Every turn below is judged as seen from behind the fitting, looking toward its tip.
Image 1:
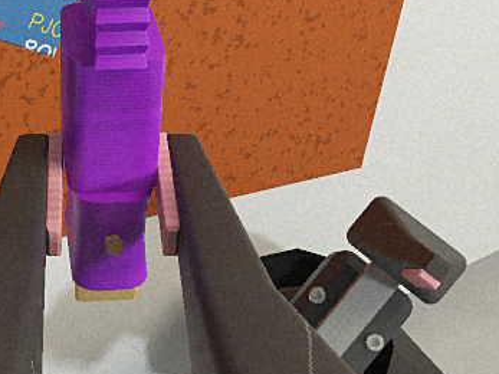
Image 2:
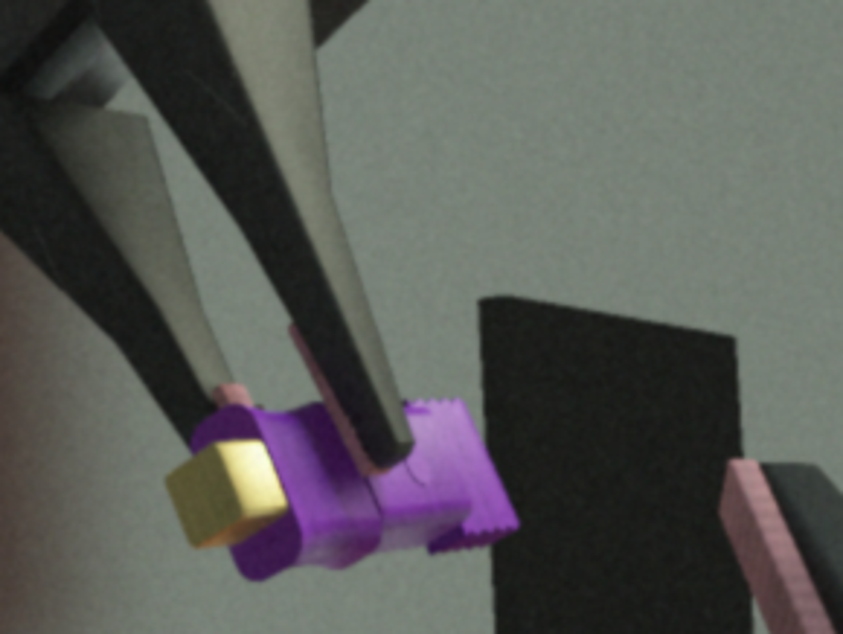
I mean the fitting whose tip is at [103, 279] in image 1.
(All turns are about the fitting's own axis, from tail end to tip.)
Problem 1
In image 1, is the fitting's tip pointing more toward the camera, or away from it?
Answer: Away
